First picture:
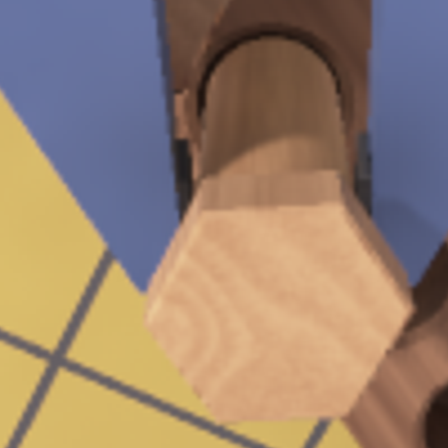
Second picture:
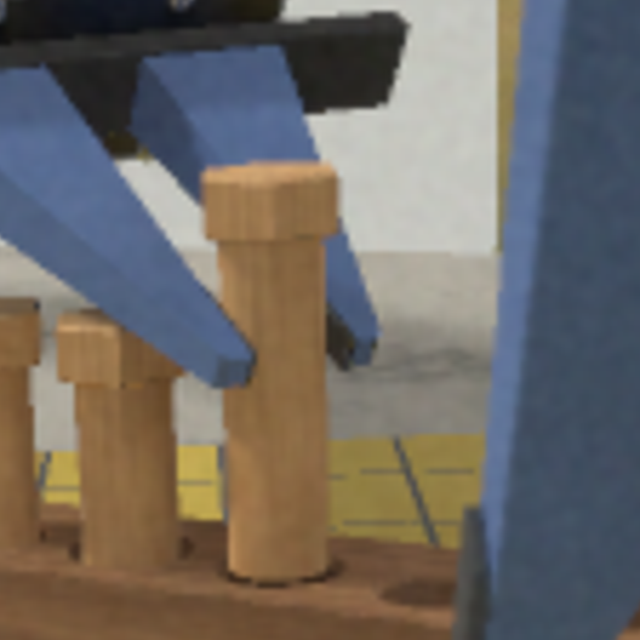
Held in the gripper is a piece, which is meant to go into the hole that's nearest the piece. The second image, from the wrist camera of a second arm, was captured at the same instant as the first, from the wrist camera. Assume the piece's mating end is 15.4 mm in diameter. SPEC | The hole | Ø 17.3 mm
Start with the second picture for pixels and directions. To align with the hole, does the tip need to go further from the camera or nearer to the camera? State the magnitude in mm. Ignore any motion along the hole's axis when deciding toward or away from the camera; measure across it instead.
Nearer, 0.7 mm
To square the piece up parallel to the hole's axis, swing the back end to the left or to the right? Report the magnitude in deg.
0.0°
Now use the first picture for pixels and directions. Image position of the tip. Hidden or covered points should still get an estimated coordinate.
(271, 101)
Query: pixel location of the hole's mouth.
(269, 106)
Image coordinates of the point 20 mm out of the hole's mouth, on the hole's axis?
(270, 164)
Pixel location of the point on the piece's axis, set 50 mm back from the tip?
(277, 275)
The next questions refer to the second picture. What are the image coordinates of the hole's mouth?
(280, 567)
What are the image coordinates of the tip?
(279, 565)
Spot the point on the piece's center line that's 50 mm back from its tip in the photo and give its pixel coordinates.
(270, 233)
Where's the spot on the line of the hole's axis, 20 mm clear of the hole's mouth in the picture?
(276, 438)
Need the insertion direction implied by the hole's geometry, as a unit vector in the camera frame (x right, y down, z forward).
[0.05, 0.93, 0.35]
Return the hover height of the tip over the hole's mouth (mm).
0.2 mm
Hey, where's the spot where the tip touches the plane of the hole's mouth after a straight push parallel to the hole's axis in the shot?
(279, 566)
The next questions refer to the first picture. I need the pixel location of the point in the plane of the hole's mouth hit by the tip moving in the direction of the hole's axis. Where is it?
(271, 101)
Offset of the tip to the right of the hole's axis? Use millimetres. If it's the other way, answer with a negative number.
0.3
